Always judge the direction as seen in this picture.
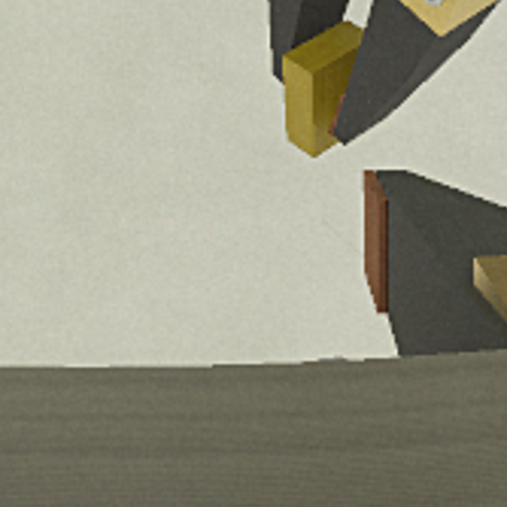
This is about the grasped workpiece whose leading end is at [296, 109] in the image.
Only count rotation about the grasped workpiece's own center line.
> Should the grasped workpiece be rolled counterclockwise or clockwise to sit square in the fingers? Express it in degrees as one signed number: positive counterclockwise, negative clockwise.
-19
